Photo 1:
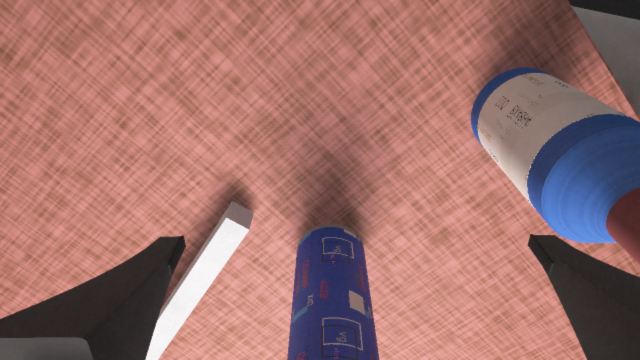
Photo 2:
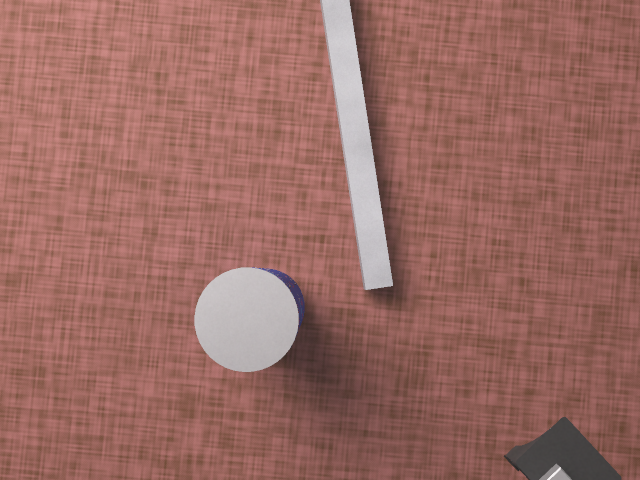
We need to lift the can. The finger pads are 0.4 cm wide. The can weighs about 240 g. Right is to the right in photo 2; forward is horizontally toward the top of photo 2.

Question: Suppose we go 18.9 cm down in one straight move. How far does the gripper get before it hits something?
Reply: About 16.9 cm
